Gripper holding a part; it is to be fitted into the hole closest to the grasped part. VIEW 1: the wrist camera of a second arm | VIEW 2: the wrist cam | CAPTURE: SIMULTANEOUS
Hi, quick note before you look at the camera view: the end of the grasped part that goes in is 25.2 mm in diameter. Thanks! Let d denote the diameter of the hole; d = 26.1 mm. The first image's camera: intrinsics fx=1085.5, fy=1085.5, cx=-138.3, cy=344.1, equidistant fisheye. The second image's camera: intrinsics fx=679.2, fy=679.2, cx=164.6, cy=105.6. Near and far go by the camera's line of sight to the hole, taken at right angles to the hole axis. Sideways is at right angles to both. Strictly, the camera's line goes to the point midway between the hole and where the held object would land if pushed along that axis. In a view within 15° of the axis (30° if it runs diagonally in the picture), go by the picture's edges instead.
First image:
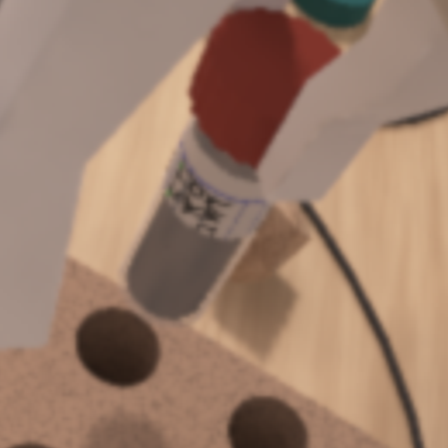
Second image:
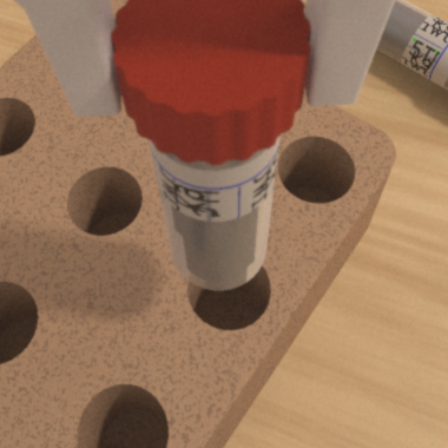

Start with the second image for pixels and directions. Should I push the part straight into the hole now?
No. Shift the part 2.6 mm to the right and 1.7 mm further from the camera. Then slide it straight in.

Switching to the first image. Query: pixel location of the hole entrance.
[118, 346]

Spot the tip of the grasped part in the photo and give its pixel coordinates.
[163, 286]

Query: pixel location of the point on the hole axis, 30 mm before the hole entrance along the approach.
[146, 296]

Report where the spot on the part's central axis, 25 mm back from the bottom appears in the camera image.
[192, 234]

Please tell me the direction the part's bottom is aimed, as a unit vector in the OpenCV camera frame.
[-0.05, 0.45, 0.89]

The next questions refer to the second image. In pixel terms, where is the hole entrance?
[228, 288]

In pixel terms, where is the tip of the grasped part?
[218, 244]

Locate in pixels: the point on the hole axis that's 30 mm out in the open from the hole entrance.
[228, 251]

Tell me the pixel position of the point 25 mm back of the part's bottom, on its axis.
[216, 203]

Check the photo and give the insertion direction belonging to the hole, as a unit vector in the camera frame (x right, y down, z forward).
[0.08, 0.56, 0.83]

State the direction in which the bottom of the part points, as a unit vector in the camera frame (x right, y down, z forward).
[0.08, 0.55, 0.83]

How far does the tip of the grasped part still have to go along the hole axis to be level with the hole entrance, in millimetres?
39.4 mm

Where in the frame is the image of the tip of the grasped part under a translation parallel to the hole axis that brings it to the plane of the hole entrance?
[220, 293]

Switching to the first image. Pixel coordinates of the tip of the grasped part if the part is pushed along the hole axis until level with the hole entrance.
[125, 354]
